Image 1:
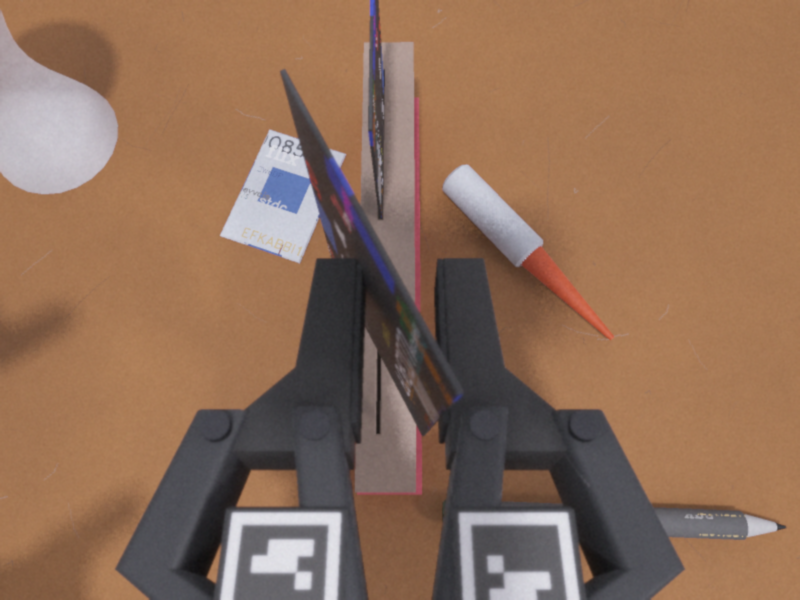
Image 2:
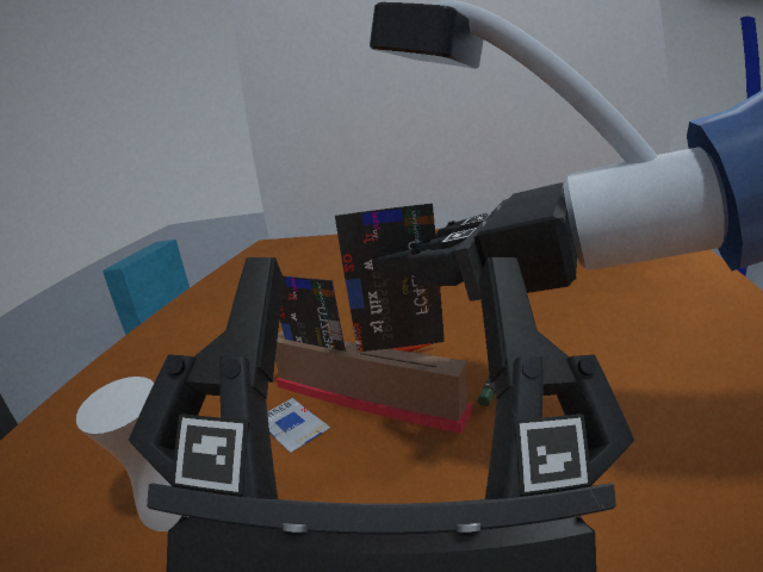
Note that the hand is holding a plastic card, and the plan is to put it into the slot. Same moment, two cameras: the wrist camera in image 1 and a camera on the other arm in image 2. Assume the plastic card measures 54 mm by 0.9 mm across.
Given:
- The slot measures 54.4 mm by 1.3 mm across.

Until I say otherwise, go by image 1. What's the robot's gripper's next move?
Turn the plastic card 27.8° clockwise, as seen from its top. Move the plastic card 4.2 mm toward the top of the picture. Then guide it straight in.
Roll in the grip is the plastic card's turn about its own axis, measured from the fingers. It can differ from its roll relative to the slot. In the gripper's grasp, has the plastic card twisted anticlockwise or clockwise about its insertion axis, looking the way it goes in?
Anticlockwise
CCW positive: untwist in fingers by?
-27.7°
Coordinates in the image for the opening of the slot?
[379, 339]
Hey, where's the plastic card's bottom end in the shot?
[377, 347]
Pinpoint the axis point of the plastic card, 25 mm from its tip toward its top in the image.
[375, 325]
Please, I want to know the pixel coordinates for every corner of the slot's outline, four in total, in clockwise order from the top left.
[377, 256], [382, 256], [380, 430], [375, 430]
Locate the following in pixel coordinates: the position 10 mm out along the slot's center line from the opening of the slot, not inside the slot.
[377, 332]
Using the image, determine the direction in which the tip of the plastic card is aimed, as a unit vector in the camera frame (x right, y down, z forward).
[-0.02, 0.28, 0.96]
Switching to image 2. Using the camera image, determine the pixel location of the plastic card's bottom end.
[401, 347]
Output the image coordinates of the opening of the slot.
[396, 359]
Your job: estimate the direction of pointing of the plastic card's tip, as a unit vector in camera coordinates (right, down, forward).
[0.13, 0.93, 0.35]
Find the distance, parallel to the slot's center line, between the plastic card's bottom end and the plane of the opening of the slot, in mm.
10.3 mm
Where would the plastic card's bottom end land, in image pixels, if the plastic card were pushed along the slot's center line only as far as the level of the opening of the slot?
[402, 360]
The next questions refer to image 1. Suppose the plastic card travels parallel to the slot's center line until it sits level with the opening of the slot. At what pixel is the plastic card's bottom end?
[379, 354]
